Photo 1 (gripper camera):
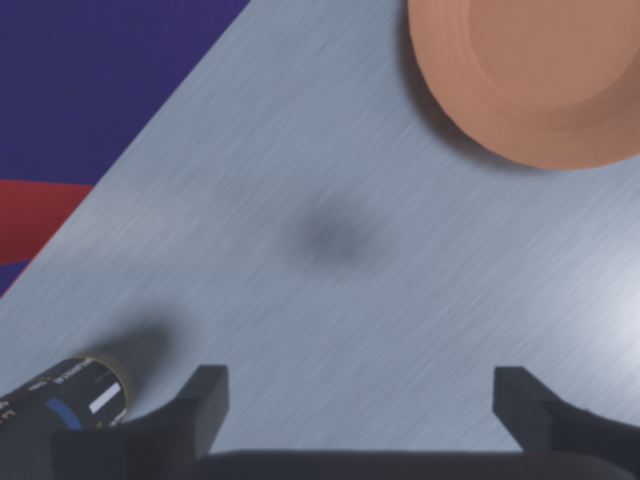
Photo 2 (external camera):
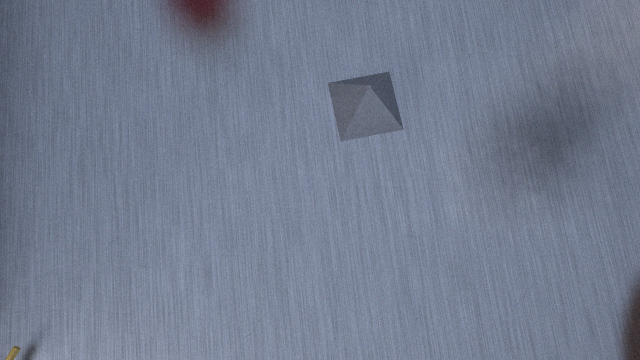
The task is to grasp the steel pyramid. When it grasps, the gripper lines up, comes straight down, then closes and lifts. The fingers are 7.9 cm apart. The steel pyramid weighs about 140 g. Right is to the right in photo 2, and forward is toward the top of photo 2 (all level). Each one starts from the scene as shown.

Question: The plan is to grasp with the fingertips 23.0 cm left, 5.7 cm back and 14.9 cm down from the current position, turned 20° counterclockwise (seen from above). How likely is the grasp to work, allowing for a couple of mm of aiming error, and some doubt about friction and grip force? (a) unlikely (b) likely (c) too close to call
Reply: a

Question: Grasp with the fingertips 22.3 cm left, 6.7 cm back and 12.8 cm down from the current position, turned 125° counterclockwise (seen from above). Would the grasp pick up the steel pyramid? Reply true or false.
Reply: false

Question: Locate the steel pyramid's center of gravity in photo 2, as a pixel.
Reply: (366, 101)
